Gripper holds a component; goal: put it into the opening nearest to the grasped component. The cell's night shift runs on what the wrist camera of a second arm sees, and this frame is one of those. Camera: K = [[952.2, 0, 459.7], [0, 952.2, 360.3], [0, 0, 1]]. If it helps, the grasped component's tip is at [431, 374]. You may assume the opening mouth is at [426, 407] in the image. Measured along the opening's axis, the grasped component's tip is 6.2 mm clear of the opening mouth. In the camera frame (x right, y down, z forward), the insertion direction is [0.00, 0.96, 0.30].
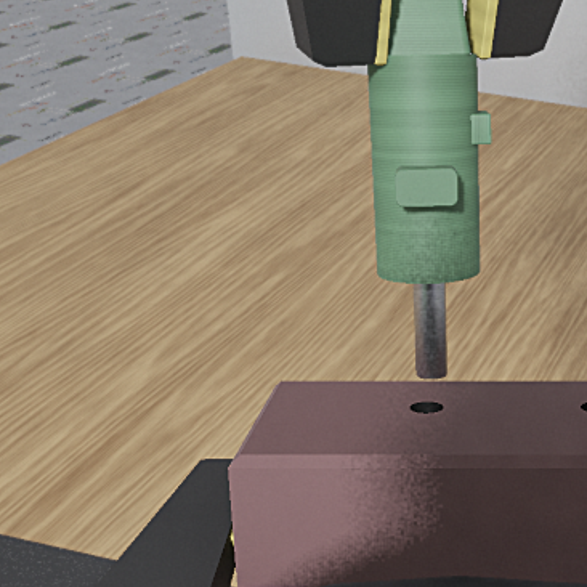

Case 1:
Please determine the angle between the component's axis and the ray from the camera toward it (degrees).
71°
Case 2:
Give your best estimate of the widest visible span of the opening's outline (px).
34 px
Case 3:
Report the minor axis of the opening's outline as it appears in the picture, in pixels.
12 px
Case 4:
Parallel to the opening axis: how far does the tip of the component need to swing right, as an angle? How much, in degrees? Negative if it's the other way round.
-1
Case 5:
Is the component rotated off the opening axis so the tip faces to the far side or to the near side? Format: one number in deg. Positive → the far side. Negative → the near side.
1
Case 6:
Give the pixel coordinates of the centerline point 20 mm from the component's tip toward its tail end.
[426, 204]
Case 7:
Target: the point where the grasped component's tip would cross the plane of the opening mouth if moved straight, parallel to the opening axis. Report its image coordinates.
[432, 424]
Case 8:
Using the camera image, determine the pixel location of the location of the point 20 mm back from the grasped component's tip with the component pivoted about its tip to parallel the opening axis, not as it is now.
[430, 203]
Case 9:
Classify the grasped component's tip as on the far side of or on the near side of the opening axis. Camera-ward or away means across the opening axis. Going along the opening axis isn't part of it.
near side
